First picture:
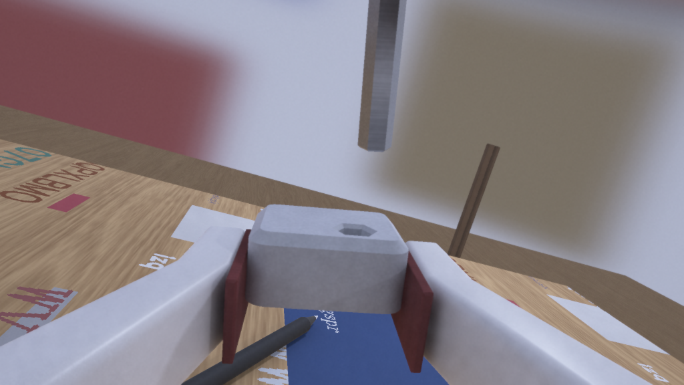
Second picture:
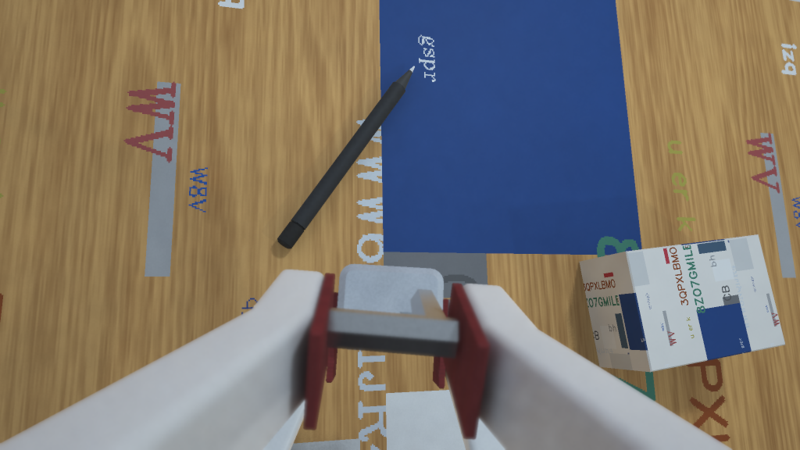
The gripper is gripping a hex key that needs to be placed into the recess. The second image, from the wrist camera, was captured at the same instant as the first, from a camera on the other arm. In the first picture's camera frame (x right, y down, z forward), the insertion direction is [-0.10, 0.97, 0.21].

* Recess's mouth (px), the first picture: [354, 229]
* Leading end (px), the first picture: [374, 147]
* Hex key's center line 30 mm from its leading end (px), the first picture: [386, 15]
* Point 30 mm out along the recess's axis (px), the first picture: [369, 98]
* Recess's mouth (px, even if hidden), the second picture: [406, 326]
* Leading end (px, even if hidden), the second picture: [423, 300]
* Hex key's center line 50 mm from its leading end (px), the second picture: [432, 327]
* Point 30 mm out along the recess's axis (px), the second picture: [413, 326]
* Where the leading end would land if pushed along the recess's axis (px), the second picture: [418, 303]
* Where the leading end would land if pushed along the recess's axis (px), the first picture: [365, 221]
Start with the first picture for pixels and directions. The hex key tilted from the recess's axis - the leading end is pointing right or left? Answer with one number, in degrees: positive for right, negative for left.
+1
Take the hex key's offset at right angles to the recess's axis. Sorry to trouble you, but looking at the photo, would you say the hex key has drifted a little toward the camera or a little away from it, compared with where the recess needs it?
away
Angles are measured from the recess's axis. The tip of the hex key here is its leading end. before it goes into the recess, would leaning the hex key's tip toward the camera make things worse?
no
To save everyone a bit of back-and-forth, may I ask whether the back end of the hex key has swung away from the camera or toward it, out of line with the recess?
Toward
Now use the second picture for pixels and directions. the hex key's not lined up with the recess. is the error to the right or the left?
to the right
